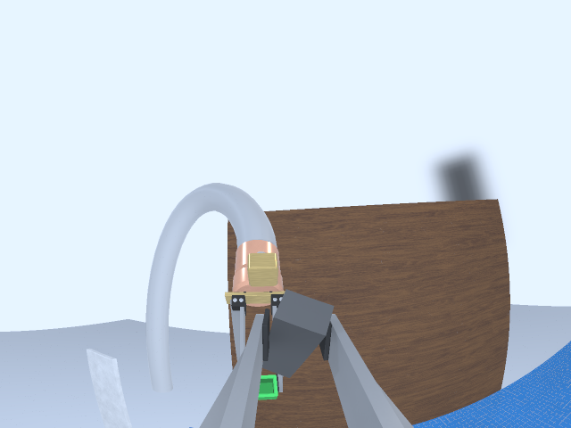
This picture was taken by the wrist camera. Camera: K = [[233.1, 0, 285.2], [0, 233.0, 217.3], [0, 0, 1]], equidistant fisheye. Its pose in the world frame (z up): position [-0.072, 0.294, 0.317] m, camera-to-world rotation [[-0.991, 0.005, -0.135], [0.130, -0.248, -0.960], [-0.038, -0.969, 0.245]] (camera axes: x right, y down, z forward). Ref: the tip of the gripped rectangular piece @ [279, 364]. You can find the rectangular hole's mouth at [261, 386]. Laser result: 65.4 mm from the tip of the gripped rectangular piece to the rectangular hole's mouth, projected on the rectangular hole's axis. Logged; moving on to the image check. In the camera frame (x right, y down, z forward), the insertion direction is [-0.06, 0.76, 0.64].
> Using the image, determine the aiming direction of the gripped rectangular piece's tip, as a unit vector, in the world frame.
[0.05, -0.82, -0.57]
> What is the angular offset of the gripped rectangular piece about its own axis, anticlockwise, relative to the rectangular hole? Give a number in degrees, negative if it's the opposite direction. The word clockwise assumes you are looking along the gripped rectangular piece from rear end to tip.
-25.1
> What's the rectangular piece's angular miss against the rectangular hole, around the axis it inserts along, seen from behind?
25.1 degrees clockwise
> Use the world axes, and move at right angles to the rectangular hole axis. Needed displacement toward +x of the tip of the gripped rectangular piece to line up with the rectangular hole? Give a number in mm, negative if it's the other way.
+16
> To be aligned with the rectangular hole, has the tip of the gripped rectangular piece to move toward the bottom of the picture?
Yes
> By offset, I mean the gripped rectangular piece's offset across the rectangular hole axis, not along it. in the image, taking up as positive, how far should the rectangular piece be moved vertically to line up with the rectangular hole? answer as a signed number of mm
-9 mm
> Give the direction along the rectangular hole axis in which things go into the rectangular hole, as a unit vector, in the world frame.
[-0.02, -0.82, -0.58]
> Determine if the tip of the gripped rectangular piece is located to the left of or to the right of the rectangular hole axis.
Right
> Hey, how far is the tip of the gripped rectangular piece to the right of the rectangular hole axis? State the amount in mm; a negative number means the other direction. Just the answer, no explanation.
+15
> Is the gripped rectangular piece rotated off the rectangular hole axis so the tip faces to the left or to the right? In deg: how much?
Left, 4.2°
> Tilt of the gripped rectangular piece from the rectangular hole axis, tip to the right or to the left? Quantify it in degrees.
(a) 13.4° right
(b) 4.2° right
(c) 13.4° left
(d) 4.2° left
d
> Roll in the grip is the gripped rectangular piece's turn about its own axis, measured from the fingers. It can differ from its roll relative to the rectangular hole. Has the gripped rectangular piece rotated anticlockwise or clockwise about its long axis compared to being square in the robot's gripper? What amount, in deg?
Clockwise, 19.7°
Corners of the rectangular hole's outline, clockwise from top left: [249, 378], [272, 378], [274, 393], [249, 393]
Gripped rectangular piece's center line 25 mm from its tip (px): [283, 356]
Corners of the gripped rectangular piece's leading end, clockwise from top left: [269, 351], [296, 361], [289, 378], [261, 367]
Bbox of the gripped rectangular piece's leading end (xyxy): [261, 351, 296, 378]
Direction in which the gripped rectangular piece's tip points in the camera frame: [-0.14, 0.76, 0.64]
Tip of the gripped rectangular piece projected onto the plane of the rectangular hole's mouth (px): [276, 378]
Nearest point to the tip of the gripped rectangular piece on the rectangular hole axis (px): [259, 374]
